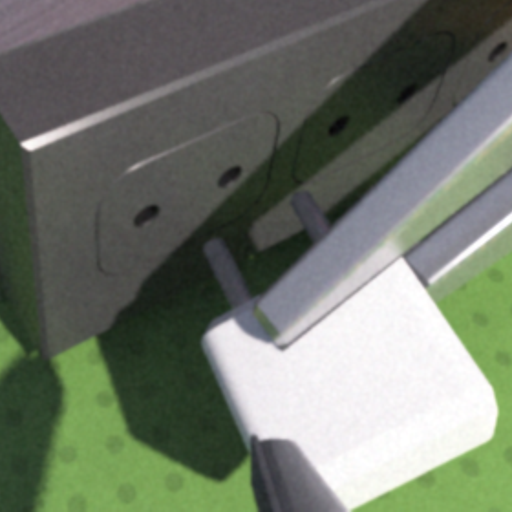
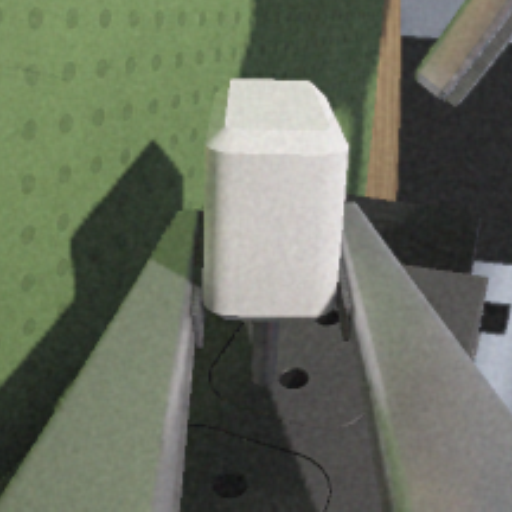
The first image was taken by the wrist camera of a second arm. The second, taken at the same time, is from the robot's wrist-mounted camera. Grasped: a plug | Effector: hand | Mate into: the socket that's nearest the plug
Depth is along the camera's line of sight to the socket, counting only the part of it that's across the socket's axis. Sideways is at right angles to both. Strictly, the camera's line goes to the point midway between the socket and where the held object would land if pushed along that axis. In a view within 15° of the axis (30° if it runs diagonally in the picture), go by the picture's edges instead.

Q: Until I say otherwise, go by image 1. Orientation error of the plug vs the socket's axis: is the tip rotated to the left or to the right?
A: Right
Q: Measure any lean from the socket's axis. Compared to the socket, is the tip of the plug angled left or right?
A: Right.
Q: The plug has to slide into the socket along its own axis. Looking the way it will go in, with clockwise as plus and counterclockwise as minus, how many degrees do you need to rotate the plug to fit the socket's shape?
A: +25°
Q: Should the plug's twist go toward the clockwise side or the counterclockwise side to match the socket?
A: clockwise
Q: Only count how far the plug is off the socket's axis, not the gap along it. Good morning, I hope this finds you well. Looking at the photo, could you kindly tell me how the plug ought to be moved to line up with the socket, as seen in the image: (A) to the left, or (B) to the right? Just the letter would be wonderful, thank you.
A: A
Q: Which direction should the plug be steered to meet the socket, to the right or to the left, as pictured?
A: It should be steered to the left.
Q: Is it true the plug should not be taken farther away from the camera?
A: Yes
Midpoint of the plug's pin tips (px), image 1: (255, 220)
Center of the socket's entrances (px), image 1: (189, 196)
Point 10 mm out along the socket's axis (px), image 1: (219, 233)
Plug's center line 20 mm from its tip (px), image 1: (304, 308)
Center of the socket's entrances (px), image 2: (311, 345)
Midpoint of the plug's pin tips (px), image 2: (262, 349)
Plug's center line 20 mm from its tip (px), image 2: (266, 260)
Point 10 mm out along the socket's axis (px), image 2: (311, 312)
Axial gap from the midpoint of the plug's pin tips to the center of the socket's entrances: 8 mm
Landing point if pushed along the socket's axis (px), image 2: (263, 374)
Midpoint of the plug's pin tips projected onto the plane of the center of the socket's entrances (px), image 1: (232, 193)
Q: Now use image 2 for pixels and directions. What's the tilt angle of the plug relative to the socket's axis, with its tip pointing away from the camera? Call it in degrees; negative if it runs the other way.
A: -11
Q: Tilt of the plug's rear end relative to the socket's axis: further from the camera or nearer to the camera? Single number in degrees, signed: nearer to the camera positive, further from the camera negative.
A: -11
